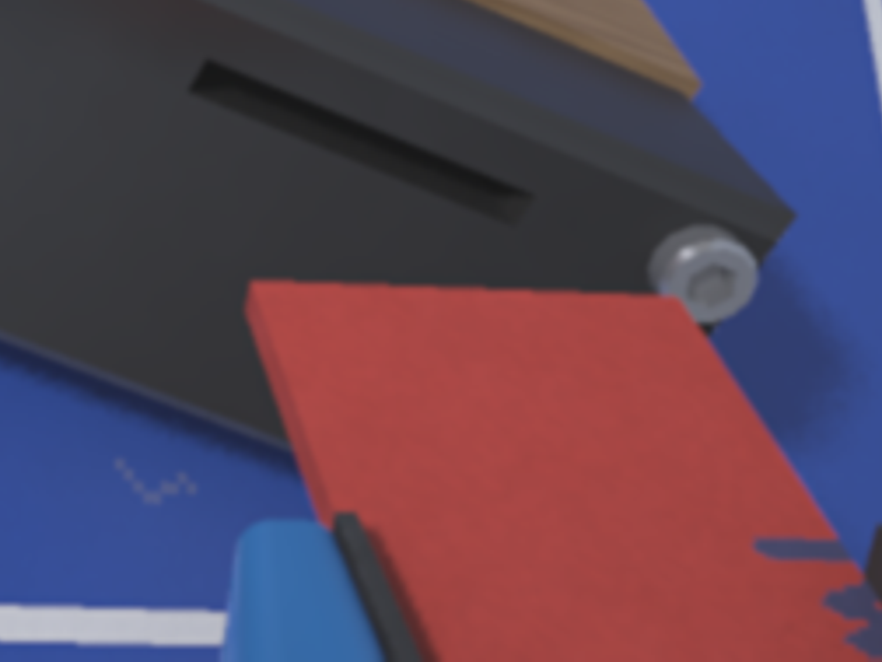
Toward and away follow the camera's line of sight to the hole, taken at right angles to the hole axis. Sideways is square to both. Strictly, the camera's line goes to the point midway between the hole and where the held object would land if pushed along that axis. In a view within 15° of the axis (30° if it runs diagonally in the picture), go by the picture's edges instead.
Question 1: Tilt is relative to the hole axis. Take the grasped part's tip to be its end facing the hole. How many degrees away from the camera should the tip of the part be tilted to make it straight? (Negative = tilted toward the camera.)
3°

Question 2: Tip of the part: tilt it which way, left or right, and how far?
3° to the left

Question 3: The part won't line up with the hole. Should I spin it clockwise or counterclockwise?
Spin it 22° clockwise.
